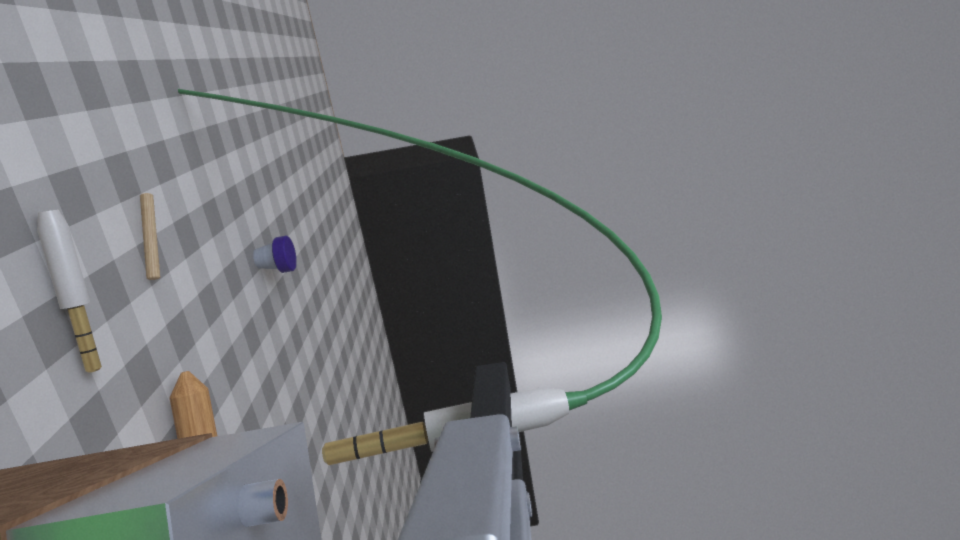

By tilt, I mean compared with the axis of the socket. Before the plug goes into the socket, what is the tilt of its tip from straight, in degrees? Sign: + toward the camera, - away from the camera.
+4.8°
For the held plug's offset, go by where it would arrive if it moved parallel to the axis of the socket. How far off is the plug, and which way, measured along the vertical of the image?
10 mm toward the top
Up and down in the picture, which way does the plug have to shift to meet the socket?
Down
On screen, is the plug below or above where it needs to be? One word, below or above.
above
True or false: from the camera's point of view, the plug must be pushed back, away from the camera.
False
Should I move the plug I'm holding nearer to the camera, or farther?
I should move it nearer.
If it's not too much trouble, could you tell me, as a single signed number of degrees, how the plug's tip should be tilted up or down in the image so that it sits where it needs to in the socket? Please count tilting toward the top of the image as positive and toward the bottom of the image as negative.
+2.7°
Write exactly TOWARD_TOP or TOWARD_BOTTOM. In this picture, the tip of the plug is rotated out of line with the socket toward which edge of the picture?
TOWARD_BOTTOM
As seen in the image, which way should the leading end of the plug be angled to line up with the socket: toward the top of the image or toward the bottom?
top
